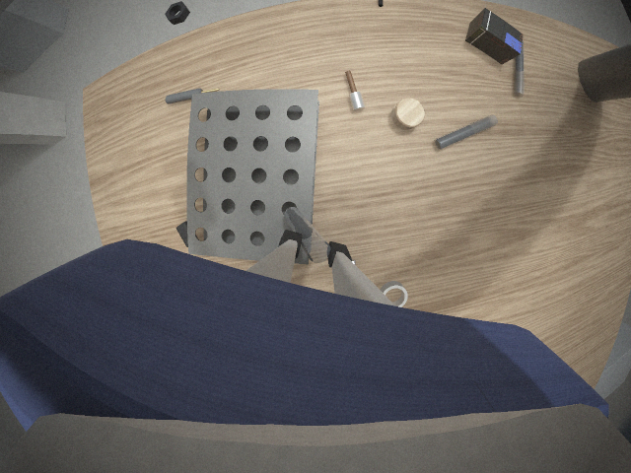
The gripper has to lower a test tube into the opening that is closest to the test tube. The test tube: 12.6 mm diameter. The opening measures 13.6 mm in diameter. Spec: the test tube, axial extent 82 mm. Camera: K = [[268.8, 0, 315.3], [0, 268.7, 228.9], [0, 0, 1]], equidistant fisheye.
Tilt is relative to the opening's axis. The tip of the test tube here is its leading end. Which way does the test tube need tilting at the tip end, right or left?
Right
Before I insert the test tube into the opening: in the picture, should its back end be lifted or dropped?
Lifted
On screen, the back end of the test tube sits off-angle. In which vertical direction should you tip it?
Up
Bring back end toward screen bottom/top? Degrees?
Toward screen top, 5.5°
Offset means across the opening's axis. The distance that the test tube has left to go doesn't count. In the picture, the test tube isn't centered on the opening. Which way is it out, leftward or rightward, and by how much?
Rightward, 4.5 mm
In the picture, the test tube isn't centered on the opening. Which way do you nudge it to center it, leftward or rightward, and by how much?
Leftward, 4.5 mm
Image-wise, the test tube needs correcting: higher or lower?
Higher
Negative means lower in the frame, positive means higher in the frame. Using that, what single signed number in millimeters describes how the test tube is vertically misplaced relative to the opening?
-1.8 mm
